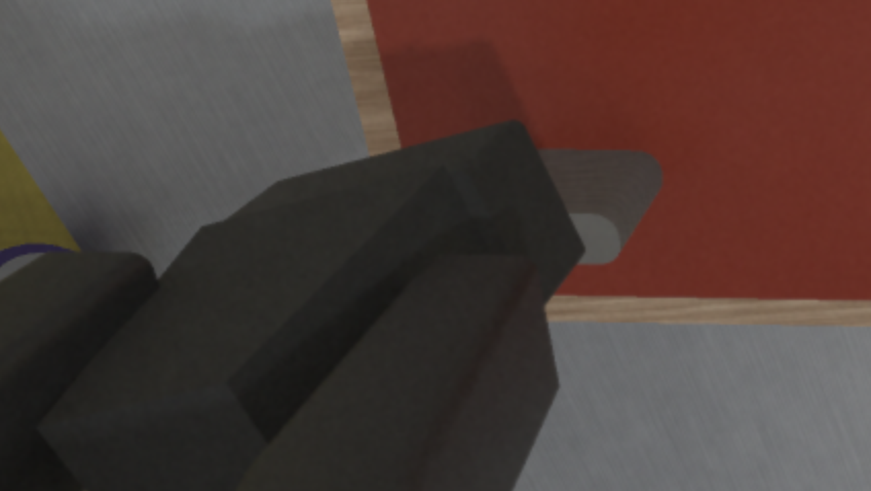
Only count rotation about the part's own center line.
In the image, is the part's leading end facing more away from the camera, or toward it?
Away

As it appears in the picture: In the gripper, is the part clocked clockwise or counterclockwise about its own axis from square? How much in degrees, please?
Counterclockwise, 16 deg
